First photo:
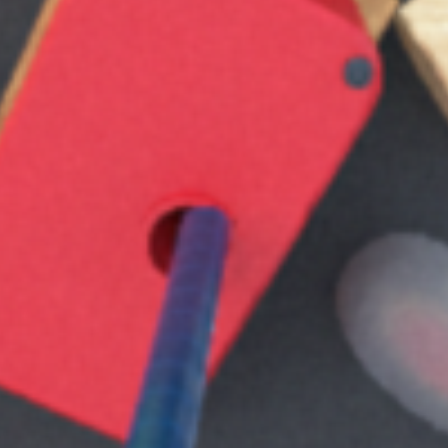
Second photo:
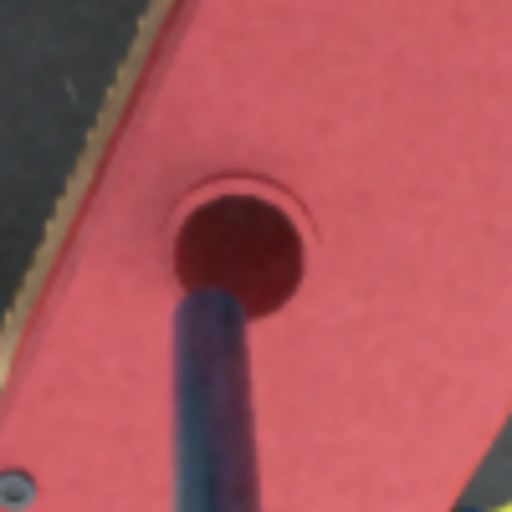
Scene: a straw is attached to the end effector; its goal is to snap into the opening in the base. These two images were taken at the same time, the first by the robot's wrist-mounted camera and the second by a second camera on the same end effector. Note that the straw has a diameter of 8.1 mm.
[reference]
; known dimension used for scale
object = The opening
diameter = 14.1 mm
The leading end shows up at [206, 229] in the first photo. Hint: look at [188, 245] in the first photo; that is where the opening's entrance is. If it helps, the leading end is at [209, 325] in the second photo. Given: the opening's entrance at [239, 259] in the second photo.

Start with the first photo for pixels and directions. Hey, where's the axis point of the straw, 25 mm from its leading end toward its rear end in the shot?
[193, 291]
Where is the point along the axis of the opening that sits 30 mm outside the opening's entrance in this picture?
[185, 322]
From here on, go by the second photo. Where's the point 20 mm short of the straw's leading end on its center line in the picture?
[212, 406]
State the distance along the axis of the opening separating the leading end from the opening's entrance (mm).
5.6
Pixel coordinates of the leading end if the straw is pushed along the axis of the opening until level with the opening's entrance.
[212, 304]
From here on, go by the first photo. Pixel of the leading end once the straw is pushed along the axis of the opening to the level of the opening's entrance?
[206, 216]
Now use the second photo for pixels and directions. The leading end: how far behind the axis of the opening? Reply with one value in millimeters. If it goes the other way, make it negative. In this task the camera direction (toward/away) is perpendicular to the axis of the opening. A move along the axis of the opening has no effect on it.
5.5
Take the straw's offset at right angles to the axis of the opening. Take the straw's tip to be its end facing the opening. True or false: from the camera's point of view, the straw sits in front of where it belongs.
False
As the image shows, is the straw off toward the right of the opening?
No
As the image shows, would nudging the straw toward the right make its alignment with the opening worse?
No
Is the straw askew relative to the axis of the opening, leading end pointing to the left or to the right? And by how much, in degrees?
4° left
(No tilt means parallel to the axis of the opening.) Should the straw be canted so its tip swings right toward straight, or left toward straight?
Right
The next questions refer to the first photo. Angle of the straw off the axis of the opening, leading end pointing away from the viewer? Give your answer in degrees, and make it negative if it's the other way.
0
